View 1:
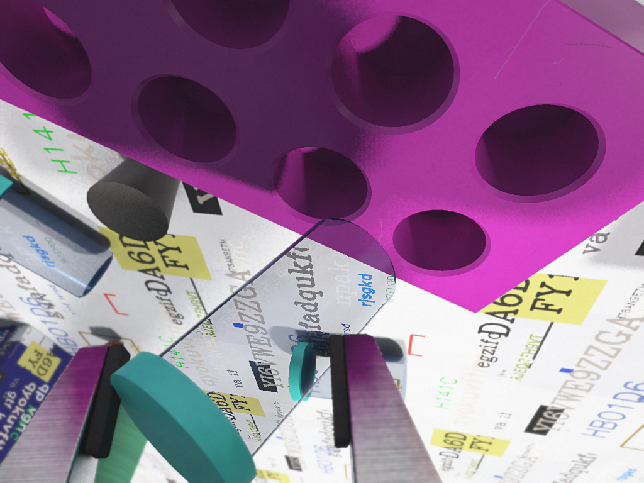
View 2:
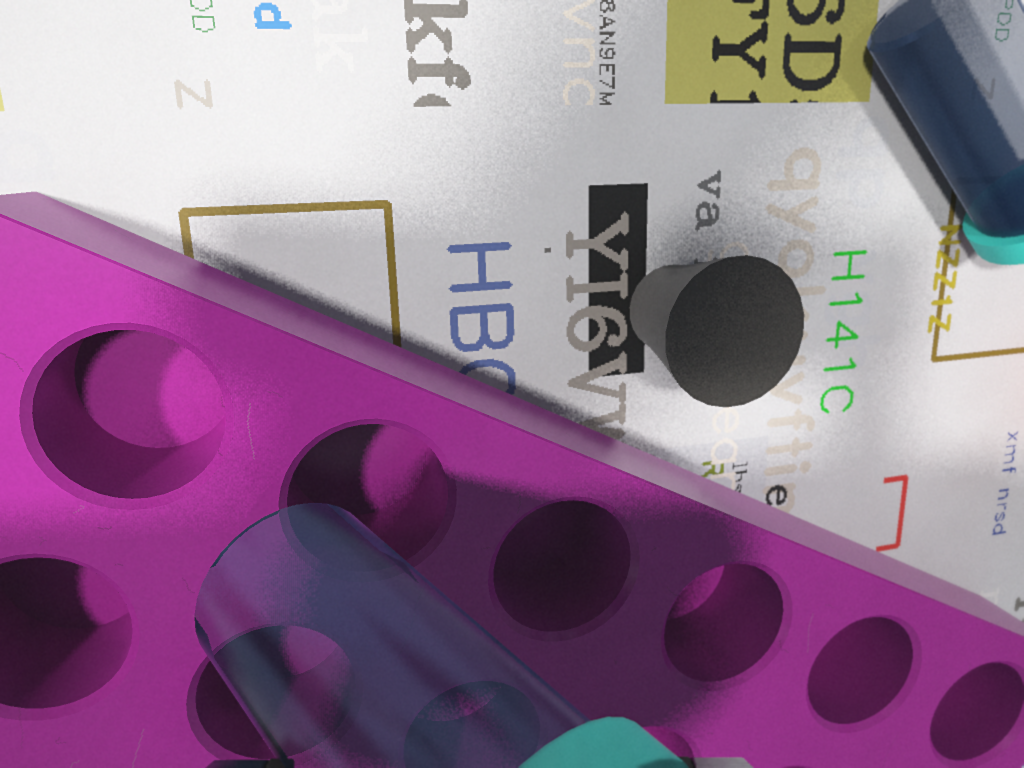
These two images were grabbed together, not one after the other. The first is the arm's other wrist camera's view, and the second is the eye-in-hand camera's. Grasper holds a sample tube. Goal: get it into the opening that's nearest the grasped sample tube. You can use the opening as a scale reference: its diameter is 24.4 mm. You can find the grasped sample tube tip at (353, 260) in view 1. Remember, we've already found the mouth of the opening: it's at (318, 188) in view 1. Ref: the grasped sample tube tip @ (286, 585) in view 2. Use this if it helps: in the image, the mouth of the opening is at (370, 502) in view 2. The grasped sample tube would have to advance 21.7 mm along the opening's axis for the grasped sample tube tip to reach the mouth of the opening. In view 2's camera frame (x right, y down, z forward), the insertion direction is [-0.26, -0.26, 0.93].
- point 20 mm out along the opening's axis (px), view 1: (301, 248)
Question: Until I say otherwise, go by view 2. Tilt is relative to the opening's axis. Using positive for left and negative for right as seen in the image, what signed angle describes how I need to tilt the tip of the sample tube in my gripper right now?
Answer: -25°
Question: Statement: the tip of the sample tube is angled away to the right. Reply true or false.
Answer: false
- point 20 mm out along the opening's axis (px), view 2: (384, 565)
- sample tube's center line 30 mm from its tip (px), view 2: (426, 741)
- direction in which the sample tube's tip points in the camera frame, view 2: [-0.65, -0.32, 0.69]
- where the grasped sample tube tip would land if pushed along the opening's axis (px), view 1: (366, 193)
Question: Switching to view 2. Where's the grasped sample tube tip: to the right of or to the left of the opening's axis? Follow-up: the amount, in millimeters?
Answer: left, 12 mm
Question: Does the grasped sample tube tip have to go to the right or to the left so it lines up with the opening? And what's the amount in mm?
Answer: right, 12 mm
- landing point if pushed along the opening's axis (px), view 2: (288, 512)
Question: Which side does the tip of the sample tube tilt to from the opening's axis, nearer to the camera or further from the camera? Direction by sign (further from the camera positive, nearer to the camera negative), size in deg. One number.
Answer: -9
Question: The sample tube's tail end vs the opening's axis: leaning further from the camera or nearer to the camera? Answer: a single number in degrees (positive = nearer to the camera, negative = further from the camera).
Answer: -9
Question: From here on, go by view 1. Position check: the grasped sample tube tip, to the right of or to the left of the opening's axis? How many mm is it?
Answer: right, 12 mm
